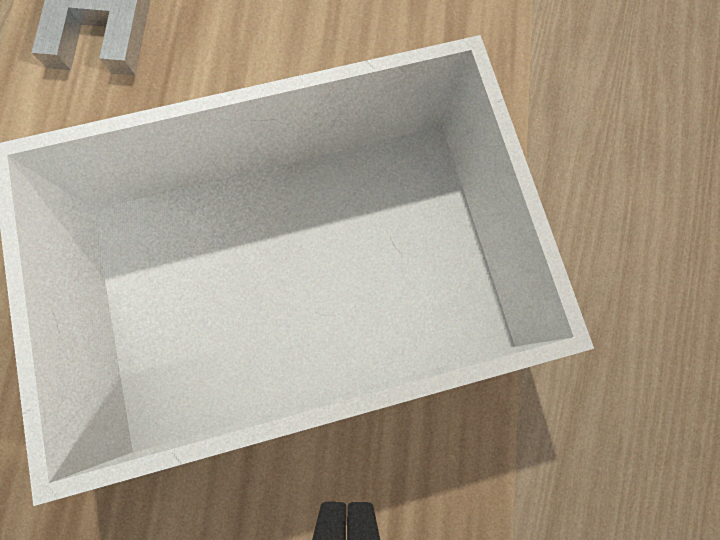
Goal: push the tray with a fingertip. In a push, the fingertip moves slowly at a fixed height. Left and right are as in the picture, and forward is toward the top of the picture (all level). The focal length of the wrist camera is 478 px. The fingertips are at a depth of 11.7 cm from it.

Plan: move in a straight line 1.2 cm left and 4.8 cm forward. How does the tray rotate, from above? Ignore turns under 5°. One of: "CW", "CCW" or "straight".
straight

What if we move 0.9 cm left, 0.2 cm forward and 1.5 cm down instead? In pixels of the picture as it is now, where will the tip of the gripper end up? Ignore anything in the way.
[312, 497]

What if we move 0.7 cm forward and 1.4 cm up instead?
[346, 508]

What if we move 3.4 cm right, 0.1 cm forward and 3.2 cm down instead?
[456, 487]
